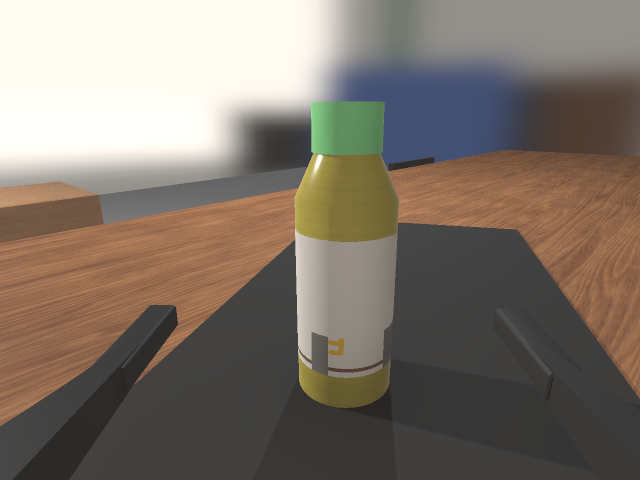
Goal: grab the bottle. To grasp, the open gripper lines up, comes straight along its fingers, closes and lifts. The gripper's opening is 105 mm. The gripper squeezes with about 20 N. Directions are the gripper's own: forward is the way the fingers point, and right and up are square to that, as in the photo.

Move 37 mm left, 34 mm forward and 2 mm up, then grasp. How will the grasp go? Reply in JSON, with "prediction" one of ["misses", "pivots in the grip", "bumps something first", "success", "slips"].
{"prediction": "bumps something first"}
